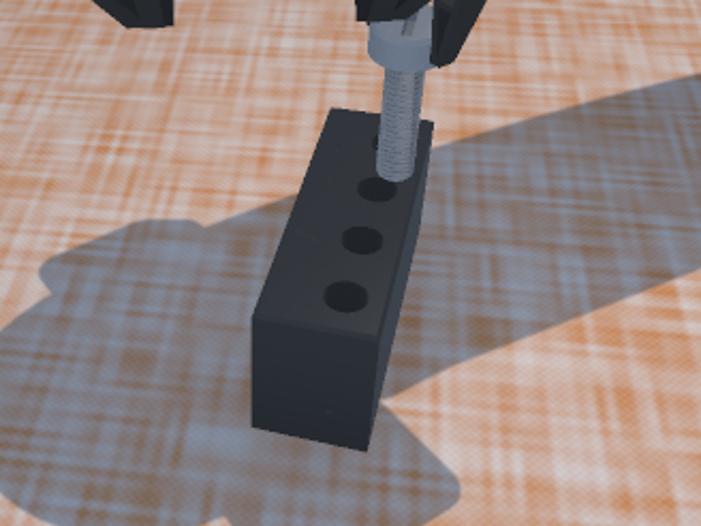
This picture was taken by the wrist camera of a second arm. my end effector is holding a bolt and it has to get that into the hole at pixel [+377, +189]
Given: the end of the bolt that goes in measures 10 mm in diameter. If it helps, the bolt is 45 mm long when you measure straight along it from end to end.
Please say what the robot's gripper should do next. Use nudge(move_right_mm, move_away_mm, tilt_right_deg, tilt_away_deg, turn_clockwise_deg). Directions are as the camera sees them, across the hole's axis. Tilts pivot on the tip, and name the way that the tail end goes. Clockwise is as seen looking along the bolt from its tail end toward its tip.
nudge(-4.1, 9.9, 0, 2, 0)

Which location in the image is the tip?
(394, 170)

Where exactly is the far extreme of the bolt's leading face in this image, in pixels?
(395, 159)

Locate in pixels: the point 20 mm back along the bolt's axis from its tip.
(401, 108)

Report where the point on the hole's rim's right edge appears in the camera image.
(397, 191)

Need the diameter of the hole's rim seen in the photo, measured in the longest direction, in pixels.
42 px

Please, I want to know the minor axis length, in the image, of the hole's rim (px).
25 px

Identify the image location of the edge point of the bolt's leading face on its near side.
(393, 181)

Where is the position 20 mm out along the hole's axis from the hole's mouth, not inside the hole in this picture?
(382, 130)

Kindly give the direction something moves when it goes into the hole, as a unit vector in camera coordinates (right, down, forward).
[0.05, 0.74, 0.67]

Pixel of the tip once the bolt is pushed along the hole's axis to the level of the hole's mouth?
(389, 212)

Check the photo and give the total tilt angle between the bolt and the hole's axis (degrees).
2.4°
